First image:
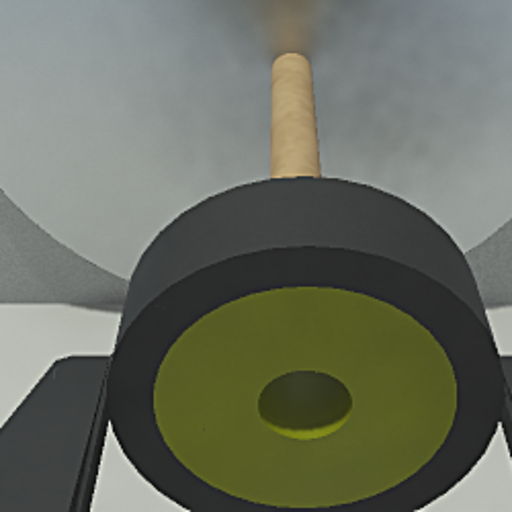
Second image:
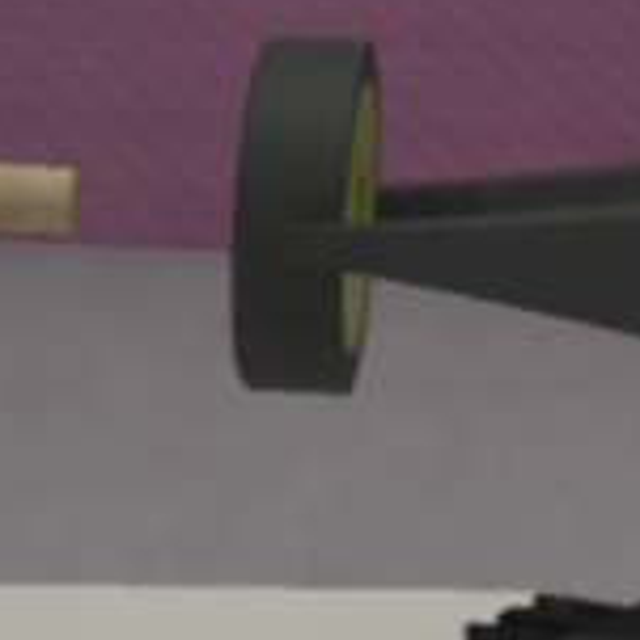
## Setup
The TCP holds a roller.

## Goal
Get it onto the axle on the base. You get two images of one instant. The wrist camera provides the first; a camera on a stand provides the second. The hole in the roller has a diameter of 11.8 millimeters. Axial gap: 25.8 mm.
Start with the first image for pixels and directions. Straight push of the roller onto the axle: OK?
Yes. It's lined up and straight, so push it straight on.
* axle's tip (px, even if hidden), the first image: (297, 208)
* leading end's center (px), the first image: (301, 320)
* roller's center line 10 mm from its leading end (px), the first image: (304, 377)
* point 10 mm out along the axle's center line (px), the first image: (298, 247)
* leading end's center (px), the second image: (257, 210)
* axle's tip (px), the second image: (75, 201)
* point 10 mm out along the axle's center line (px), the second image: (145, 204)
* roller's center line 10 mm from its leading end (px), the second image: (328, 214)
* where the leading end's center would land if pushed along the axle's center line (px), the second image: (75, 201)
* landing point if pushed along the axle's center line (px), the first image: (297, 208)
